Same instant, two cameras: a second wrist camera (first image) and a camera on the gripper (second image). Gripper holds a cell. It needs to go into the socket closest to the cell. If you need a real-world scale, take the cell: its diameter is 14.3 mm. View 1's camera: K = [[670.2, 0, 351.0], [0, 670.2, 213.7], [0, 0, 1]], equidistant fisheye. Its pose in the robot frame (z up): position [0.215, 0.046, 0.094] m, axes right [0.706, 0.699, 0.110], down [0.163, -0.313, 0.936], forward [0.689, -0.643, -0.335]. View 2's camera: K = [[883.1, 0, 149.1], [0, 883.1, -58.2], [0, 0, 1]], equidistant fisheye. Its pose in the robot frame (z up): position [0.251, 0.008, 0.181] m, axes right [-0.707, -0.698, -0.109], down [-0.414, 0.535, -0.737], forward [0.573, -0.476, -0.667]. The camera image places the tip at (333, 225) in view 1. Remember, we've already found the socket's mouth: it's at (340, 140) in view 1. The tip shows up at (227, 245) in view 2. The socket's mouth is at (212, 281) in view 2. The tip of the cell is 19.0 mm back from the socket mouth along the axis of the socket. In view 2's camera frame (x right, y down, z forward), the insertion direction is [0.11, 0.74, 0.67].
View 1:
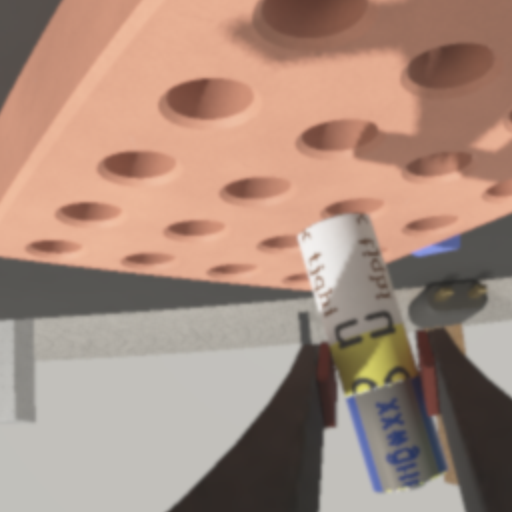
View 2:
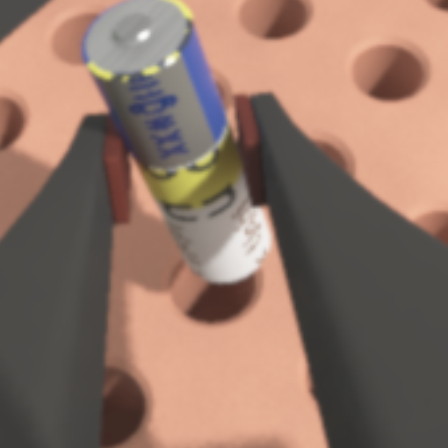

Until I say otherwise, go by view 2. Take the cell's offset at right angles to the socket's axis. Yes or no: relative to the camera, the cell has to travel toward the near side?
No

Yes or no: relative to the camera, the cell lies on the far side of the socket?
No

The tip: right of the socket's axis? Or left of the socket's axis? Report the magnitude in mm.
Right, 3.2 mm

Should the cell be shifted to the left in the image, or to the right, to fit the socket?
It should be shifted to the left.

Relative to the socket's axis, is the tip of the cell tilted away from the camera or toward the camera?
Toward

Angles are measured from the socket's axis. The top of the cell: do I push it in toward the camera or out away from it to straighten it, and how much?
In toward the camera, 5 degrees

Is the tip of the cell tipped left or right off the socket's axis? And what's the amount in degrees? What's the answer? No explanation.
Right, 10 degrees
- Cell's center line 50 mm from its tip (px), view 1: (411, 481)
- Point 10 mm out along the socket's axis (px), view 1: (346, 185)
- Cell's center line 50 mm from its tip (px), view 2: (135, 33)
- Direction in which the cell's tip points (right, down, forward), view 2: [0.28, 0.76, 0.59]
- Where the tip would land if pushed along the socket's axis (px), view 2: (231, 293)
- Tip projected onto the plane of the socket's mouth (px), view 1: (324, 136)

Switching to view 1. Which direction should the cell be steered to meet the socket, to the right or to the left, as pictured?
It should be steered to the right.

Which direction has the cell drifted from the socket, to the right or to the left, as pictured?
It has drifted to the left.
